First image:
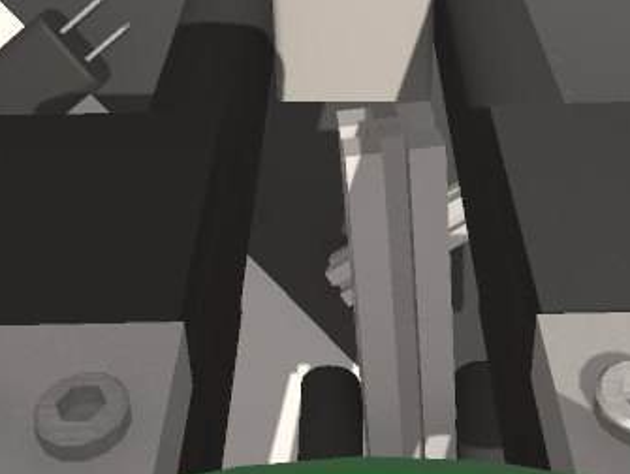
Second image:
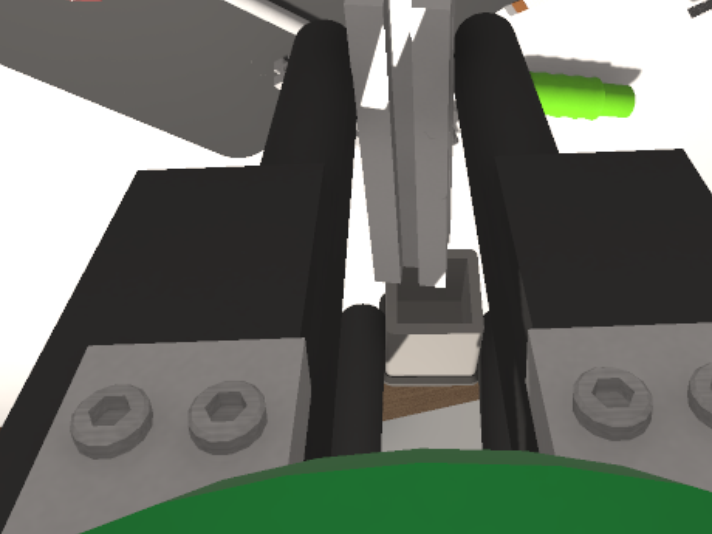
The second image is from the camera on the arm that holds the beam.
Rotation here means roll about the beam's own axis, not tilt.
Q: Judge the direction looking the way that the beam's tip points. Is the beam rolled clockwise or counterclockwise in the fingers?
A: Clockwise

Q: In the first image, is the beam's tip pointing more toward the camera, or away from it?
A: Toward

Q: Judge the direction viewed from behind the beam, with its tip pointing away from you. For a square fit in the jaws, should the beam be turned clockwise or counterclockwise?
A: Counterclockwise

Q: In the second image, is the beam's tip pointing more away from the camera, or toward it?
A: Away

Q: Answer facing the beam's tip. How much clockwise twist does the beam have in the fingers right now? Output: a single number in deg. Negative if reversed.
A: -8.1

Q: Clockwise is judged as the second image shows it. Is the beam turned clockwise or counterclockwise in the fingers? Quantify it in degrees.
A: 8.1° clockwise
